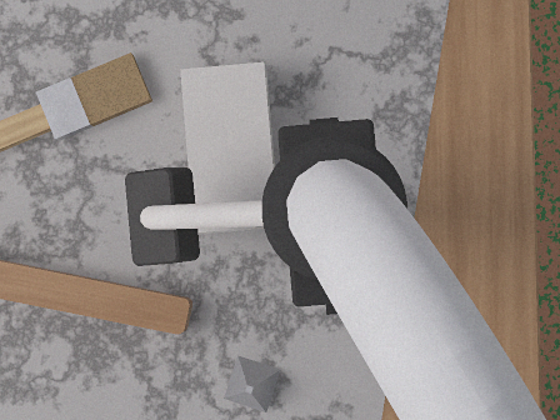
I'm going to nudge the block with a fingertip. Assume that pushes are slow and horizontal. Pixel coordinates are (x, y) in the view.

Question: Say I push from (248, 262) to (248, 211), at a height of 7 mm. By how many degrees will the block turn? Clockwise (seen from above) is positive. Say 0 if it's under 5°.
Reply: 0
